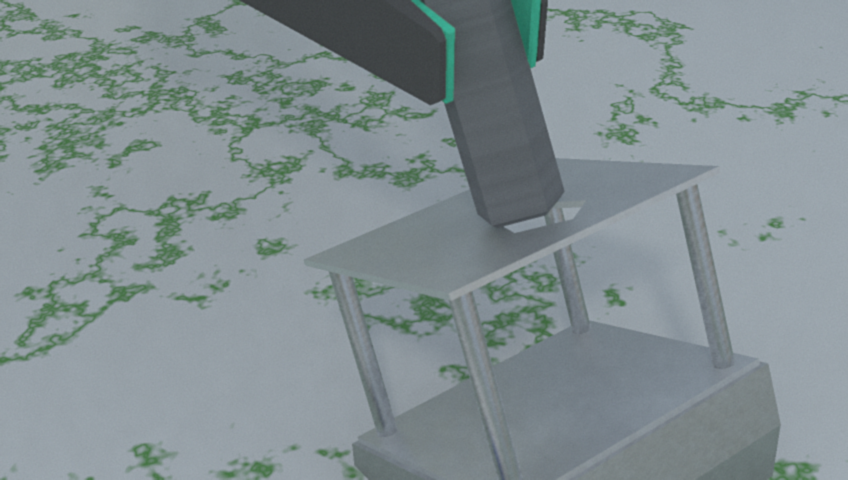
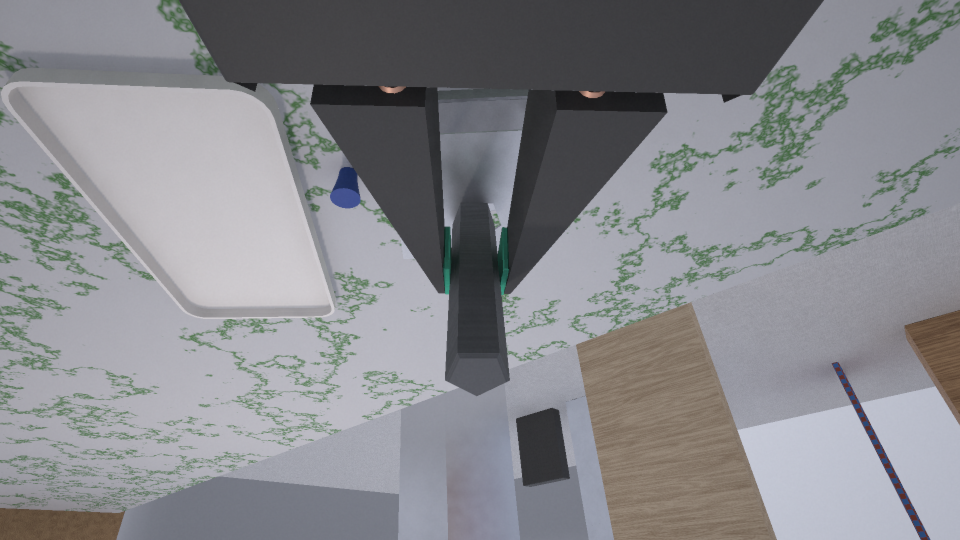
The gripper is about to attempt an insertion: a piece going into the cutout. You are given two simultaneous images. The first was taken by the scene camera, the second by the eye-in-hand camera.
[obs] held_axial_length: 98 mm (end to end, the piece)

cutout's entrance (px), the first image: (541, 215)
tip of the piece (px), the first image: (521, 211)
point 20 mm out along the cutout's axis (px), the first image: (519, 127)
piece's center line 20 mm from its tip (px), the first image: (496, 124)
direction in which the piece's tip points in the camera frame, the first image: [0.29, 0.92, 0.27]
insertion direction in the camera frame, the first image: [0.26, 0.93, 0.25]
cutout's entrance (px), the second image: (480, 220)
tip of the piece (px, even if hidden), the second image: (473, 217)
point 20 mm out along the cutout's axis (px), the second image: (483, 242)
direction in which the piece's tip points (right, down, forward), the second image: [-0.02, -0.57, 0.82]
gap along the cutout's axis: 1.7 mm
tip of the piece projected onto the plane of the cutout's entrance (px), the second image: (473, 216)
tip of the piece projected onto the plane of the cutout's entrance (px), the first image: (523, 219)

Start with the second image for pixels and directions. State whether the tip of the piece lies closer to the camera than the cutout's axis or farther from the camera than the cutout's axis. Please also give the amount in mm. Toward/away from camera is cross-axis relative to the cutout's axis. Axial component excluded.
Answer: 2.8 mm closer

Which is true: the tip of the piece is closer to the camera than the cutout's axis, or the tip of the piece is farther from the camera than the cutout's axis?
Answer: closer

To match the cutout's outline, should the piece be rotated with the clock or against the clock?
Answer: against

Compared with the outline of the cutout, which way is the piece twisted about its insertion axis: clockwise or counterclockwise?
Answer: It's twisted clockwise.

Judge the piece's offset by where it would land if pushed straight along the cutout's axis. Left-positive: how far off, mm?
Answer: 2.9 mm

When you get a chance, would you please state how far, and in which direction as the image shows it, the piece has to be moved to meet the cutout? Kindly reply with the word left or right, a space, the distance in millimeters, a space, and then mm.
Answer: right 2.9 mm

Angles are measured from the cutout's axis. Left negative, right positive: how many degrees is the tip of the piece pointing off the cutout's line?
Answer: 2°

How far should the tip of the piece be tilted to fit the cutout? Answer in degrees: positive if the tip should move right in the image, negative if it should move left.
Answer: -2°

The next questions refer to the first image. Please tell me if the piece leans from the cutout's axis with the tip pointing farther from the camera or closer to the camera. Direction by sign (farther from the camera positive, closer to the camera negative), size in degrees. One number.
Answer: 1
